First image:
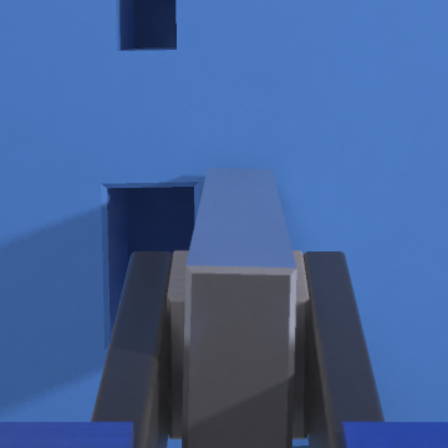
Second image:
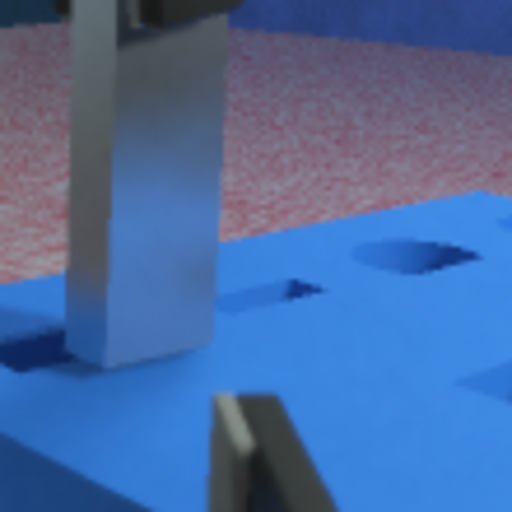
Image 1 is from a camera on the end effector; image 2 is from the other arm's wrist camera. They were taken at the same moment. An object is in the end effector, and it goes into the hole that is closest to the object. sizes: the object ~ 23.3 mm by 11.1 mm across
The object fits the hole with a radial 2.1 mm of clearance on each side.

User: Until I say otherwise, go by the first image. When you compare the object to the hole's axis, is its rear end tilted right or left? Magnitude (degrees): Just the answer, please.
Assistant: 0 degrees
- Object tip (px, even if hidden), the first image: [238, 235]
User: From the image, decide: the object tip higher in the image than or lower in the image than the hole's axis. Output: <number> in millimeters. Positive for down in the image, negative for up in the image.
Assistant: -6
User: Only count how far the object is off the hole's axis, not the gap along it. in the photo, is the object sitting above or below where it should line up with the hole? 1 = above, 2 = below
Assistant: 1
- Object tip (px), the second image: [139, 350]
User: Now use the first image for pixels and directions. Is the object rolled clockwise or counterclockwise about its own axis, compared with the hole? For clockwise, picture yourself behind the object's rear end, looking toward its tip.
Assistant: Clockwise
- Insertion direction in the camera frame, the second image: [-0.02, 0.98, 0.21]
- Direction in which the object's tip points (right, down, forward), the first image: [0.00, -0.03, 1.00]
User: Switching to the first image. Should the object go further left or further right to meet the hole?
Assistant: left
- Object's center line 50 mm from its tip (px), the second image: [150, 53]
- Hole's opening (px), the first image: [151, 266]
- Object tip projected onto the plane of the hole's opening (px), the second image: [138, 361]
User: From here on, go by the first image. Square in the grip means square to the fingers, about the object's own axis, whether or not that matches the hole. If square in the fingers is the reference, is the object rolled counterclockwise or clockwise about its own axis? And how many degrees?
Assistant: Clockwise, 1 degree
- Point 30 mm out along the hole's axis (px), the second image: [61, 174]
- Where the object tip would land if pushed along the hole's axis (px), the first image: [238, 233]
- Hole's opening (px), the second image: [56, 344]
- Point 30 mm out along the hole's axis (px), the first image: [137, 304]
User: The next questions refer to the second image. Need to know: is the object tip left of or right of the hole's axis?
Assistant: Right
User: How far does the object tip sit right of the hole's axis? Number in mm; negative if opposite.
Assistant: +14
